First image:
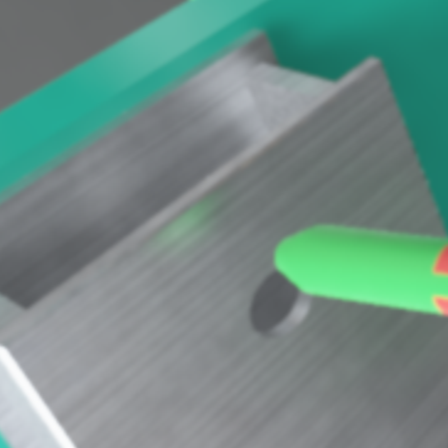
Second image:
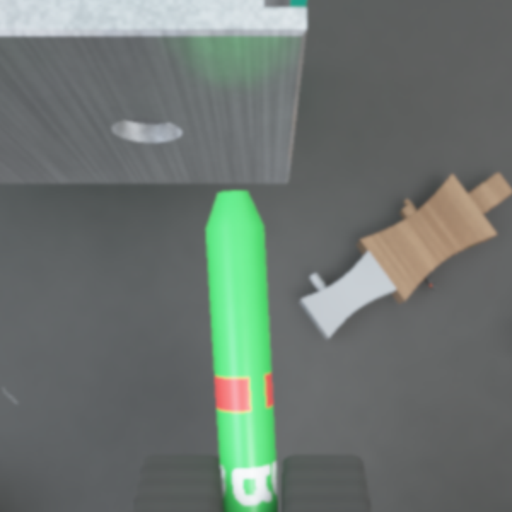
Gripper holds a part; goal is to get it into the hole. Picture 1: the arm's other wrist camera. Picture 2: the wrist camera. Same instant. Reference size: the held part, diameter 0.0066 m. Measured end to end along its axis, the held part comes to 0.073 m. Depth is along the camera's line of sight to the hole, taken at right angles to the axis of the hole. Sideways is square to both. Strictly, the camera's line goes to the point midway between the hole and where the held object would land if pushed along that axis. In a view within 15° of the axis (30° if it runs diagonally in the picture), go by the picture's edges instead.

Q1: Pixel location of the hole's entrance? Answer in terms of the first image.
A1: (282, 302)
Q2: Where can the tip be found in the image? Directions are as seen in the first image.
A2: (288, 254)
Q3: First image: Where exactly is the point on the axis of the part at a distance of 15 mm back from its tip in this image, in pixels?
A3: (406, 270)
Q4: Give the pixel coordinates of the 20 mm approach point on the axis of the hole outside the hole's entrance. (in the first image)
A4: (408, 361)
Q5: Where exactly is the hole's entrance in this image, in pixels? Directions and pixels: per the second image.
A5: (146, 131)
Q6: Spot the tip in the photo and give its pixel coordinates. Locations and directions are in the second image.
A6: (232, 192)
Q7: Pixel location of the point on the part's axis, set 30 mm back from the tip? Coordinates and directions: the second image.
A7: (247, 450)
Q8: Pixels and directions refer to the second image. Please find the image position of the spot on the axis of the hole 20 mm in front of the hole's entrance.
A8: (145, 306)
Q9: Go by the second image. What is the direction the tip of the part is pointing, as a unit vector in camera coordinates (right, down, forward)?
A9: [-0.05, -0.99, -0.13]
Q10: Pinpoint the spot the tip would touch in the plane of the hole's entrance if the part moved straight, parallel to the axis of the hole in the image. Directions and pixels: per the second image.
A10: (233, 130)
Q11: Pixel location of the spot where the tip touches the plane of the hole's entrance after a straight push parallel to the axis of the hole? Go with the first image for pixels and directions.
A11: (245, 236)
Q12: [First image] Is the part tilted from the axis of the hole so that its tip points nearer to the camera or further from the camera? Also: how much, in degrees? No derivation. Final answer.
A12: Nearer, 3 degrees
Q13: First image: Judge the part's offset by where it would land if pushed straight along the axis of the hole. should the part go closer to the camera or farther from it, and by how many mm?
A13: farther from the camera, 9 mm
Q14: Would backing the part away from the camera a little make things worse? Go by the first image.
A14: No
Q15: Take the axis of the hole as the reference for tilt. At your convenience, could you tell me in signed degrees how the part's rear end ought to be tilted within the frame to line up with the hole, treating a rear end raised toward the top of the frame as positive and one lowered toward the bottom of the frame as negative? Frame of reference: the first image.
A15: -11°
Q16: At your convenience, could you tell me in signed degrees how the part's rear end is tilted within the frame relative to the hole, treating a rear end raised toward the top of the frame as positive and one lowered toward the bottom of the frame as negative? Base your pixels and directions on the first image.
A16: +11°
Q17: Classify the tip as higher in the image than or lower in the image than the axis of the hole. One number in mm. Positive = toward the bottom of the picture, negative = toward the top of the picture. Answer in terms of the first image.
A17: -4
